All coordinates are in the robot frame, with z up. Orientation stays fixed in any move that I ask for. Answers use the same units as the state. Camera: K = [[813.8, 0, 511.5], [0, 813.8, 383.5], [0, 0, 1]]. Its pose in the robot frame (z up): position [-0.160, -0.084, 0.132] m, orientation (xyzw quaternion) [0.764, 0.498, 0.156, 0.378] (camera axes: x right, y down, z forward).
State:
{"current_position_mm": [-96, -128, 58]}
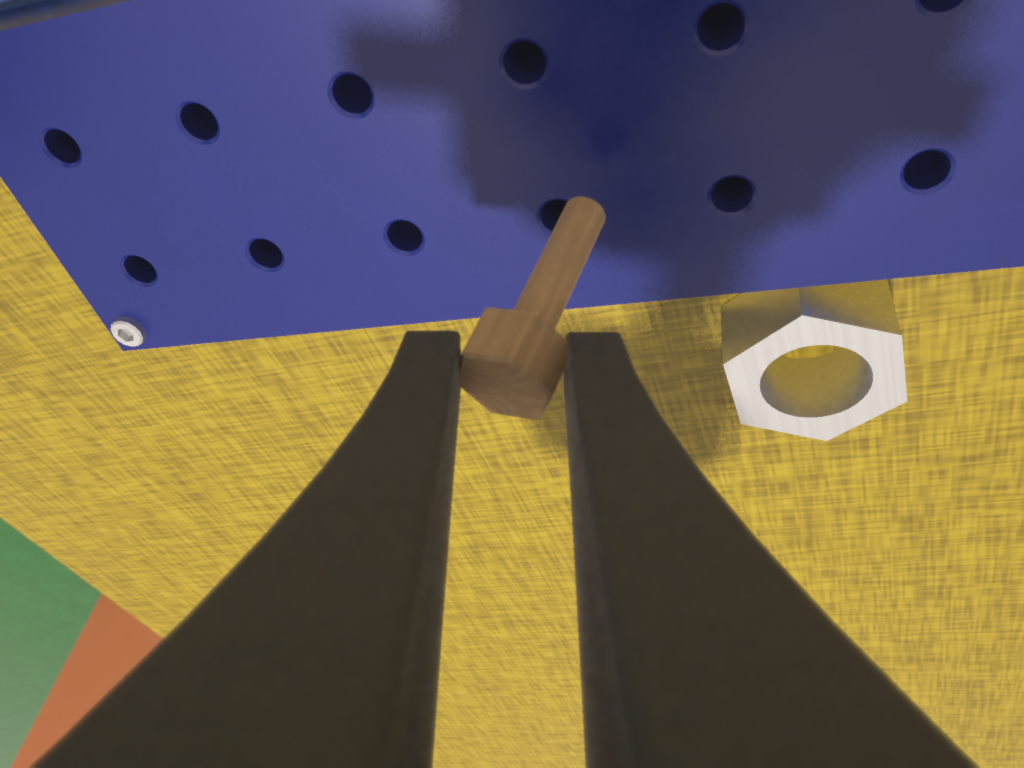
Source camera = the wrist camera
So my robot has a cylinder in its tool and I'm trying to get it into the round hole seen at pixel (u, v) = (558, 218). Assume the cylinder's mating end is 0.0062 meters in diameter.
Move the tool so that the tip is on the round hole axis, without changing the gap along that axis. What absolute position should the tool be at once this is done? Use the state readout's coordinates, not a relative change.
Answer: [-91, -136, 59]
